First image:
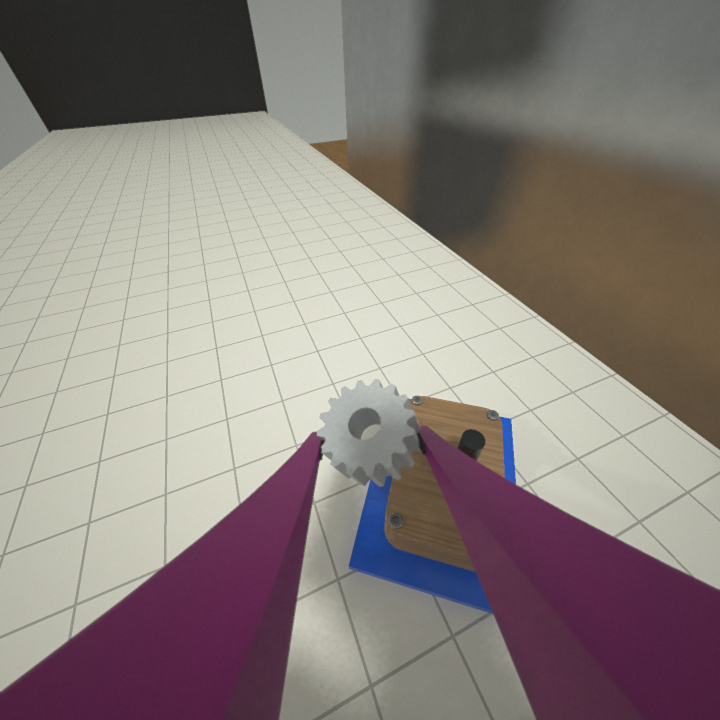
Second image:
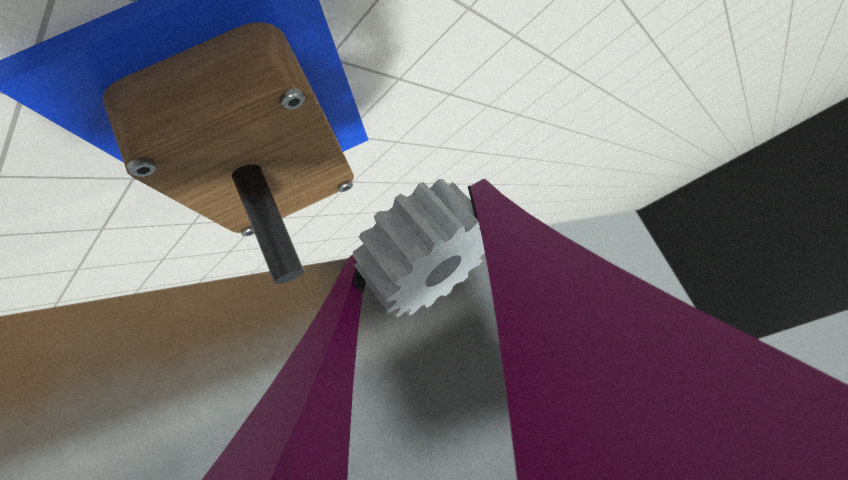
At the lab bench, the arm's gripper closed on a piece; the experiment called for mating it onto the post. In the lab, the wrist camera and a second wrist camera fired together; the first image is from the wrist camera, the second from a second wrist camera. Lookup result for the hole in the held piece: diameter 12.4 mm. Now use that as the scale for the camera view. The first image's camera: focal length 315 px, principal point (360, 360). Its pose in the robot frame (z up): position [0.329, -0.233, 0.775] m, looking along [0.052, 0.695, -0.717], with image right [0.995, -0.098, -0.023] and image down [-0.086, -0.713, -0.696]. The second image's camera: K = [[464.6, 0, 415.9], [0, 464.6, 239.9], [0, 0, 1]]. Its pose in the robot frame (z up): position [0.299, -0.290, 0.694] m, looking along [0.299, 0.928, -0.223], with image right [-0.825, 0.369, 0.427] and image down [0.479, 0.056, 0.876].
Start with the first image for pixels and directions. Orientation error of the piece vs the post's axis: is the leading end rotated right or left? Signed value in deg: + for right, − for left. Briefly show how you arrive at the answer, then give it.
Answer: Leading end at (375, 438)
10 mm back along its center line: (369, 430)
If it were straight, that would be at (375, 425)
The difference has a component of 4.9 px left
At about 2.58 px/mm, that's 4.9 / 2.58 = 1.9 mm
Its rear end leans asin(1.9 / 10) = 11° that way, so its leading end points right
Answer: 11
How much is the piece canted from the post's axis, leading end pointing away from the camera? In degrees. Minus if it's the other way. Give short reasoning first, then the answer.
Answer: Leading end at (375, 438)
10 mm back along its center line: (369, 430)
If it were straight, that would be at (375, 425)
The difference has a component of 5.6 px towards the camera
At about 2.29 px/mm, that's 5.6 / 2.29 = 2.4 mm
Its rear end leans asin(2.4 / 10) = 14° that way, so its leading end points away from the camera
Answer: 14
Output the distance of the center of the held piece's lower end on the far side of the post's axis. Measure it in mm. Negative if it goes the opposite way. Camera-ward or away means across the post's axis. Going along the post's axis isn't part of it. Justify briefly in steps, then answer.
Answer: The first image: leading end at (375, 438), post at (473, 439)
The second image: leading end at (408, 229), post at (289, 277)
Let g be the gap along the axis, d the offset away from the first image's camera, and s the offset to the right in the first image
s ≈ -38.5 mm
In the first image it looks -17.5 mm out along the axis: 0.57 g + 0.8 d + 0.19 s = -17.5
In the second image it looks -0.1 mm out along the axis: 0.97 g + 0.26 d + 0.04 s = -0.1
Solving: g = 6.1 mm, d = -17.0 mm
Answer: -17.0
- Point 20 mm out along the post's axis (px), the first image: (485, 412)
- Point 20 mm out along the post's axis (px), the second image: (313, 335)
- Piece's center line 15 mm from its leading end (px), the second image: (439, 266)
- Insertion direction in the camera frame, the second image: [-0.43, -0.88, 0.22]
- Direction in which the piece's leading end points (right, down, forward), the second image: [-0.58, -0.69, 0.42]
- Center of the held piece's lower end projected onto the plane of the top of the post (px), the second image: (399, 211)
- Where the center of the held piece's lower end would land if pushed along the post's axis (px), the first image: (375, 446)
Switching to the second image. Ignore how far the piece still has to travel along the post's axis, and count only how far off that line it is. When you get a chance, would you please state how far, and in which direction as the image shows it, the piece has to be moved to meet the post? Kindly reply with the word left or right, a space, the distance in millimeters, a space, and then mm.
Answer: left 38.1 mm
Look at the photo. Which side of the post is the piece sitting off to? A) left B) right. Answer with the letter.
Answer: B
